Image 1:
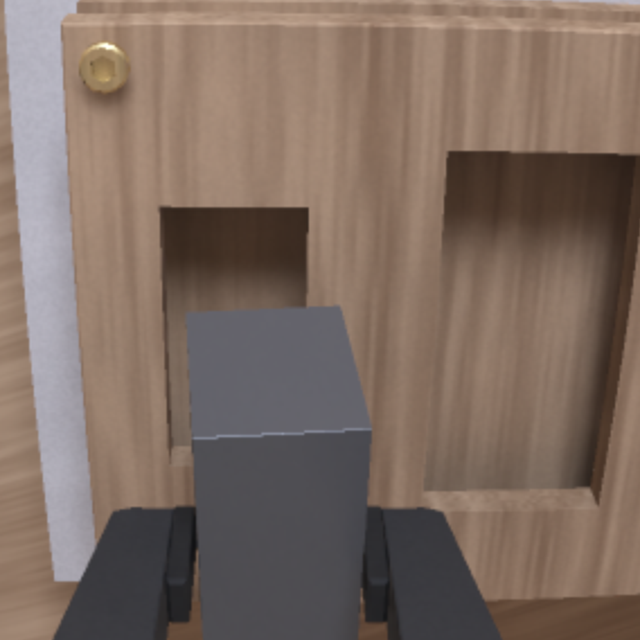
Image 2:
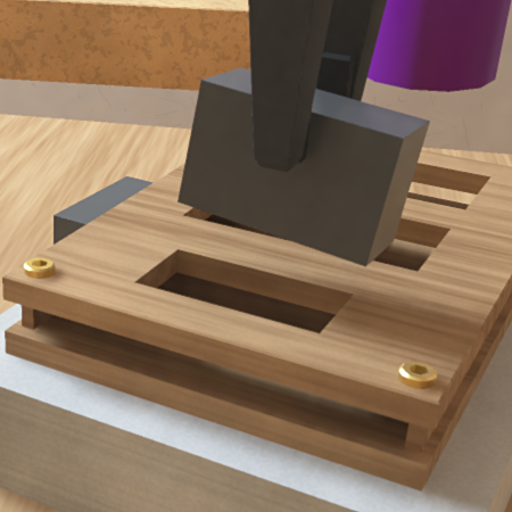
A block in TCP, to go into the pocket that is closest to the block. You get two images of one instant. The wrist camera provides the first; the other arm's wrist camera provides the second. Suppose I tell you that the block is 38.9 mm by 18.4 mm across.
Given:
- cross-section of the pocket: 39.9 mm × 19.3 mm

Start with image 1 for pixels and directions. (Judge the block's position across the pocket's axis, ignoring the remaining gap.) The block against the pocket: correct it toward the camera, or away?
toward the camera

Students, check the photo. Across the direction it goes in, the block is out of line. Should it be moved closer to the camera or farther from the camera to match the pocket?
Closer

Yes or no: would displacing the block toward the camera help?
Yes

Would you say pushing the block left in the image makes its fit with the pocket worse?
No

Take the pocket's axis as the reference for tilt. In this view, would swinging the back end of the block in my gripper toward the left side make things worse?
No

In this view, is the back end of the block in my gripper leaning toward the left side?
No

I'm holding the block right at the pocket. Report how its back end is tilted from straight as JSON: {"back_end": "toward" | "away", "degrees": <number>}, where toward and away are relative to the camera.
{"back_end": "away", "degrees": 6}
